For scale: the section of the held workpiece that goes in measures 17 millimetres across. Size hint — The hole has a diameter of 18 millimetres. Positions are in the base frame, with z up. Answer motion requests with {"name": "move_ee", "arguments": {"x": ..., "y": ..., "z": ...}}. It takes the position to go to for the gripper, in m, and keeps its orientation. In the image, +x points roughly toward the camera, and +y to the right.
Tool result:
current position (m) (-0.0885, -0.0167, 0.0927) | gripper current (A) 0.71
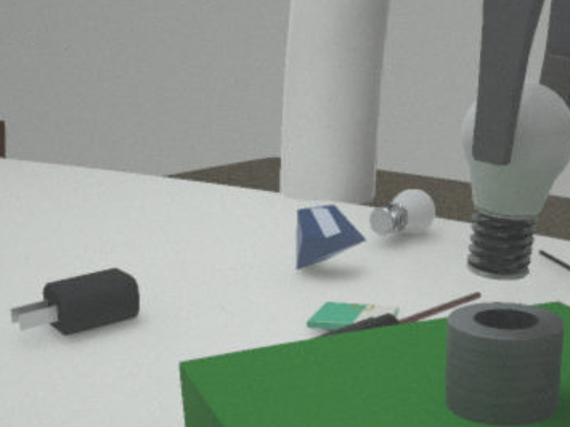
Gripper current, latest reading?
0.71 A
